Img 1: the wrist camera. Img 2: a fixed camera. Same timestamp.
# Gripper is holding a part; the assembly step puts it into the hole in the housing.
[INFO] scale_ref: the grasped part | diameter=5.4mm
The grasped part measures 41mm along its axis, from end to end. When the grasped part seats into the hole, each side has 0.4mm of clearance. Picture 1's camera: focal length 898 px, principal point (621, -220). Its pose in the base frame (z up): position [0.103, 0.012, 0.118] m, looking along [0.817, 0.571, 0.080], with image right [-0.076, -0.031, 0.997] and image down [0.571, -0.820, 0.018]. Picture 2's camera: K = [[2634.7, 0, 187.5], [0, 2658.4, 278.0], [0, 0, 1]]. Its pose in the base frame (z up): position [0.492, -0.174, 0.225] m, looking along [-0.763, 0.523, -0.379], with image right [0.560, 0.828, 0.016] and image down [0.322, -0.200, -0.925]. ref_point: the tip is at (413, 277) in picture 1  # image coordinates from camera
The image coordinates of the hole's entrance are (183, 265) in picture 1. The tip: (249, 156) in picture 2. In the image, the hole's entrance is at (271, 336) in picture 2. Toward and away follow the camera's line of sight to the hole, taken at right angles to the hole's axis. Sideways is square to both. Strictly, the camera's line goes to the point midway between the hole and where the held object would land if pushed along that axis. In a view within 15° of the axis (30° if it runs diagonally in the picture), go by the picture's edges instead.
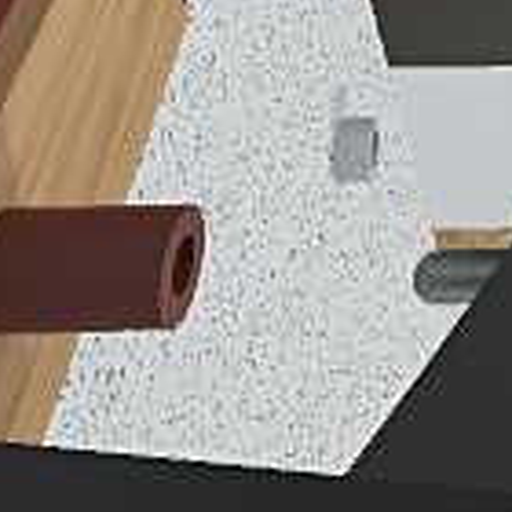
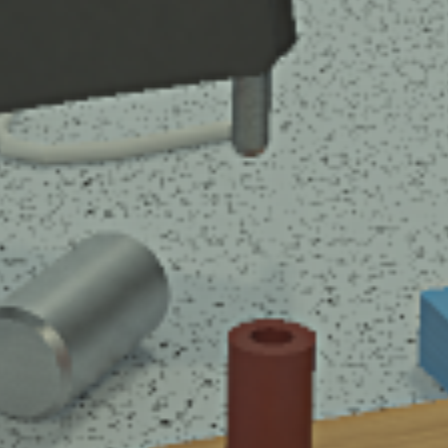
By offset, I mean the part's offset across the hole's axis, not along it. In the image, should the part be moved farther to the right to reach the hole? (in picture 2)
Yes
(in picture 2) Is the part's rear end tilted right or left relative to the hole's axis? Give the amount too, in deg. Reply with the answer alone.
right, 1 degree
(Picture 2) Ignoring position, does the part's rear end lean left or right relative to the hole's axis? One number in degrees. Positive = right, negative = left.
+1
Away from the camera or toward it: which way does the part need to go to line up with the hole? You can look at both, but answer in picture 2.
toward
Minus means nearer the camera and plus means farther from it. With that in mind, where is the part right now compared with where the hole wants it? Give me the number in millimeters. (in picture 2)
+1.5 mm
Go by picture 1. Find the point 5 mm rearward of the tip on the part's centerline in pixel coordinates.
(459, 276)
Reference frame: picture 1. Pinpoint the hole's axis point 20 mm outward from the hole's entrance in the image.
(366, 260)
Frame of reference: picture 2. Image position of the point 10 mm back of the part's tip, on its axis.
(252, 86)
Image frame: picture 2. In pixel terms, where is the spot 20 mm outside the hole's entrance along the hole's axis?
(276, 201)
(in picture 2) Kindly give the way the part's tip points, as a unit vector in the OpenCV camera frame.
[-0.03, 0.92, 0.38]
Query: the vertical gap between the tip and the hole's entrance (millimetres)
25.8 mm
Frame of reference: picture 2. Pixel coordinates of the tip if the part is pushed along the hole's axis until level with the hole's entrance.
(244, 331)
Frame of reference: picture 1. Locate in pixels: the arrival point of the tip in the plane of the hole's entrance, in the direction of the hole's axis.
(168, 284)
